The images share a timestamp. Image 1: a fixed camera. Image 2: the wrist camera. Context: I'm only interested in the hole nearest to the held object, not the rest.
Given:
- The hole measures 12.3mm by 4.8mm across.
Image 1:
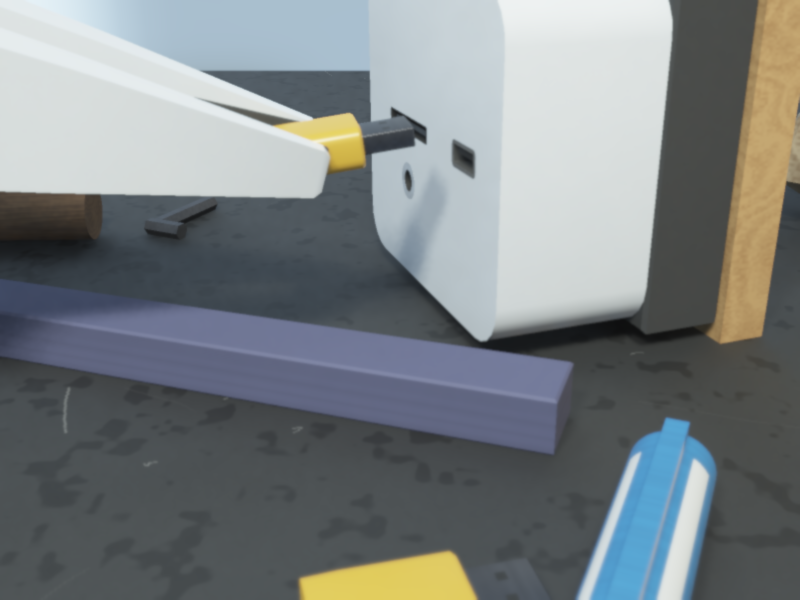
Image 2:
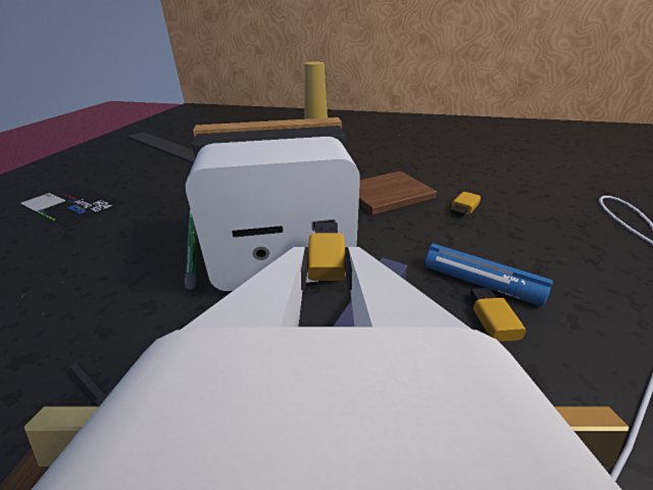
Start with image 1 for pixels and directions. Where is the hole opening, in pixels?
[463, 158]
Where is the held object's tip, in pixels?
[410, 130]
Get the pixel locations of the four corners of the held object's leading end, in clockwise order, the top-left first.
[404, 115], [413, 127], [416, 146], [406, 134]
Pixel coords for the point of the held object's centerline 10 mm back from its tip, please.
[367, 138]
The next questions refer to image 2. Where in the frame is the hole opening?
[323, 225]
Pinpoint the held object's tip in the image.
[326, 225]
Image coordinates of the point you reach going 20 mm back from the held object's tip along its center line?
[326, 250]
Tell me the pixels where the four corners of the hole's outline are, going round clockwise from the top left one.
[313, 222], [333, 220], [333, 227], [313, 229]
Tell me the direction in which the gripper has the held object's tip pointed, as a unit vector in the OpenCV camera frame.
[0.00, -0.66, 0.75]
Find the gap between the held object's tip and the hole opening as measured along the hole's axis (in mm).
13.2
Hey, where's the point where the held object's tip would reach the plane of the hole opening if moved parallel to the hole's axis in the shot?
[322, 214]
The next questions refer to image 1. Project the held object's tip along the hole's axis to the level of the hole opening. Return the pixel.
[463, 126]
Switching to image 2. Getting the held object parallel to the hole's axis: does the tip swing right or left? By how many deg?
11 degrees left
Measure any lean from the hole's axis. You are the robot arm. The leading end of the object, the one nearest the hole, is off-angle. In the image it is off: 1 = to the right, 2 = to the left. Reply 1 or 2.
1
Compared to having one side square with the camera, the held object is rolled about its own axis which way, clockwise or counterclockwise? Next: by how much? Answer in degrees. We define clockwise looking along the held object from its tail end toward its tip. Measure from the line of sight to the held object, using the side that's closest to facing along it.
0 degrees
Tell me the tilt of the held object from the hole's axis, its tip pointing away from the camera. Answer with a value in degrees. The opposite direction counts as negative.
-5
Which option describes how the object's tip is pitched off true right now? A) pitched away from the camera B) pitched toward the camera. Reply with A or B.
B
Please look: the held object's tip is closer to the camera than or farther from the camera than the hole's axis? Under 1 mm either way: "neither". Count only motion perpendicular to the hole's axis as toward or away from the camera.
Closer
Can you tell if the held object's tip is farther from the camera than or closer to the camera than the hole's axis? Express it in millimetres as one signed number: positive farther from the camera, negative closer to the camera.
-7.5
